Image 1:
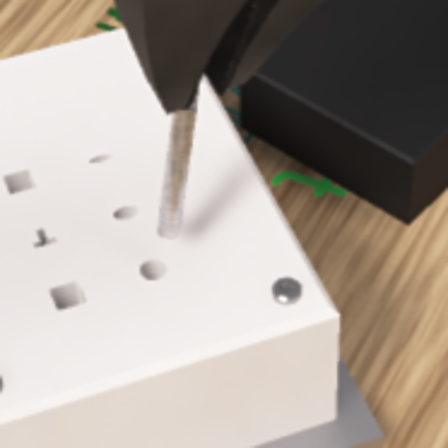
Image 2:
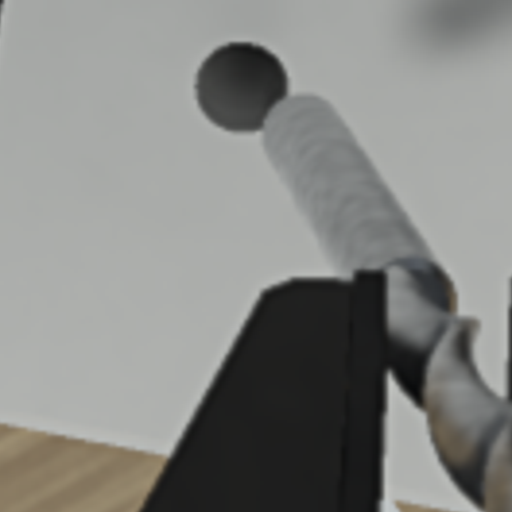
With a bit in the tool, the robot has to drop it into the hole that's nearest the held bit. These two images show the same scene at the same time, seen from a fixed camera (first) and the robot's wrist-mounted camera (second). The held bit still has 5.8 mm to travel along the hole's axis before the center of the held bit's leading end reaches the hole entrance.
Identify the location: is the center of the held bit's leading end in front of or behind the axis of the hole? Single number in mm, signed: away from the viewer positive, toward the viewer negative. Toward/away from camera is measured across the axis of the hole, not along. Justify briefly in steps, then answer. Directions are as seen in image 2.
Image 2: leading end at (301, 132), hole at (242, 87)
Image 1: leading end at (167, 233), hole at (153, 269)
Let g be the gap along the axis, d the offset away from image 2's camera, and s the offset to the right in image 2
s ≈ 2.6 mm
In image 2 it looks 1.2 mm out along the axis: 0.31 g + 0.95 d - 0.03 s = 1.2
In image 1 it looks 4.7 mm out along the axis: 0.65 g - 0.73 d + 0.2 s = 4.7
Solving: g = 5.8 mm, d = -0.6 mm
Final answer: -0.6

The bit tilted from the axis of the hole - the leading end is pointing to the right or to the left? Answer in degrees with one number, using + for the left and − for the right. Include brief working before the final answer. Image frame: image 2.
Leading end at (301, 132)
30 mm back along its center line: (461, 390)
If it were straight, that would be at (247, 455)
The difference has a component of 197.8 px to the right
At about 33.72 px/mm, that's 197.8 / 33.72 = 5.9 mm
Its rear end leans asin(5.9 / 30) = 11° that way, so its leading end points to the left
Final answer: +11

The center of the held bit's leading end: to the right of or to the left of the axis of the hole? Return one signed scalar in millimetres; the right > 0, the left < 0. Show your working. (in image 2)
Leading end at (301, 132), hole at (242, 87)
Gap along the axis ≈ 5.8 mm
Pushed straight in, it lands at (309, 87)
Its miss has a component of 65.5 px to the right
Scale that way ≈ 24.71 px/mm
Offset = 65.5 / 24.71 = 2.7 mm
Final answer: +2.7

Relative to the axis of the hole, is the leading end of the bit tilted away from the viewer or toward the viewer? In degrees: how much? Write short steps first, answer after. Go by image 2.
Leading end at (301, 132)
30 mm back along its center line: (461, 390)
If it were straight, that would be at (247, 455)
The difference has a component of 96.6 px toward the viewer
At about 32.18 px/mm, that's 96.6 / 32.18 = 3.0 mm
Its rear end leans asin(3.0 / 30) = 6° that way, so its leading end points away from the viewer
Final answer: away, 6°
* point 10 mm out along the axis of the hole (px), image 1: (149, 221)
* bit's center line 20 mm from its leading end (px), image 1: (184, 114)
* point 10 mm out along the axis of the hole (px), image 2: (223, 169)
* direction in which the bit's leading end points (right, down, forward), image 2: [-0.17, -0.04, 0.99]
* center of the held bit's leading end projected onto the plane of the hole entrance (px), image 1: (169, 261)

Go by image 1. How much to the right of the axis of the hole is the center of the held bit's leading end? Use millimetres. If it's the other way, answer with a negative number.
+2.4

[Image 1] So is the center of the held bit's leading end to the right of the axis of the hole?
yes

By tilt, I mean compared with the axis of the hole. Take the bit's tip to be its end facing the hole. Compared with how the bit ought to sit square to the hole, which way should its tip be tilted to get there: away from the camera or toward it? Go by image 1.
Away from the camera

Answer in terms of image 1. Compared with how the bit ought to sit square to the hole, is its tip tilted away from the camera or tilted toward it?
Toward it
